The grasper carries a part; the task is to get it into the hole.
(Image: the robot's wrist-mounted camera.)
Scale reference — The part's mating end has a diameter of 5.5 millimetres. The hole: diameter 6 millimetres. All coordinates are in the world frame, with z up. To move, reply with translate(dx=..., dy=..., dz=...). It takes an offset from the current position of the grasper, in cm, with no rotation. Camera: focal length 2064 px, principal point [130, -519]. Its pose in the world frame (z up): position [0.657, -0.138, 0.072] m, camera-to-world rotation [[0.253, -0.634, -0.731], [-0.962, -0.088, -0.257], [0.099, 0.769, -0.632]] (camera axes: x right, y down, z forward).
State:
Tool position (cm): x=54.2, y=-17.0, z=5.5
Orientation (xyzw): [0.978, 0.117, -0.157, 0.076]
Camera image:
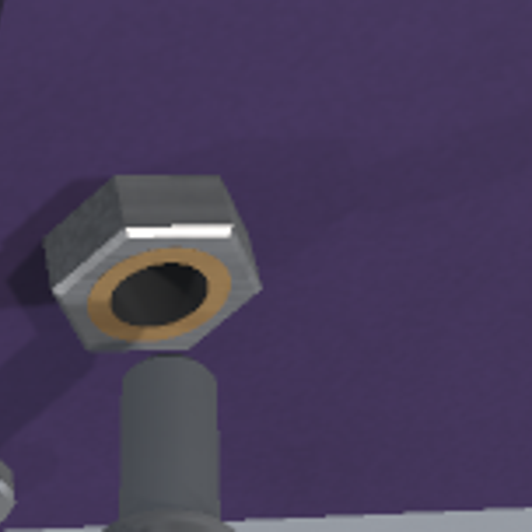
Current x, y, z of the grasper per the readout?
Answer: x=54.2, y=-17.0, z=5.5

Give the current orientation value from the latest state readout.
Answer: [0.978, 0.117, -0.157, 0.076]
